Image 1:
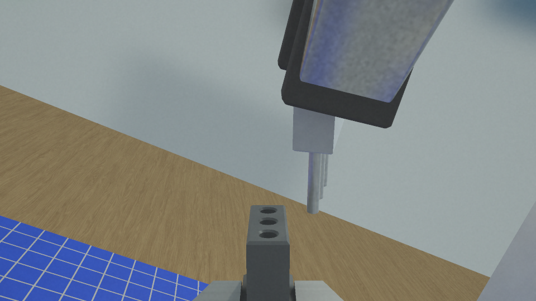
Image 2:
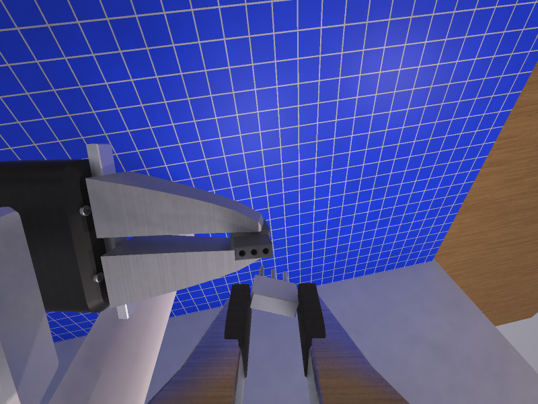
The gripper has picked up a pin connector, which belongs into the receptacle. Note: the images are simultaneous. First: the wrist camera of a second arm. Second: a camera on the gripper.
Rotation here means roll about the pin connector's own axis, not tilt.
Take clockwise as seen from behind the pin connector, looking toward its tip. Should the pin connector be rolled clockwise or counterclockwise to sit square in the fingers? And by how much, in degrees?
15° counterclockwise

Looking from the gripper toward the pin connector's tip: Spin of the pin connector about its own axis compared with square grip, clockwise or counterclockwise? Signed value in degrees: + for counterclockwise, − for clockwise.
-15
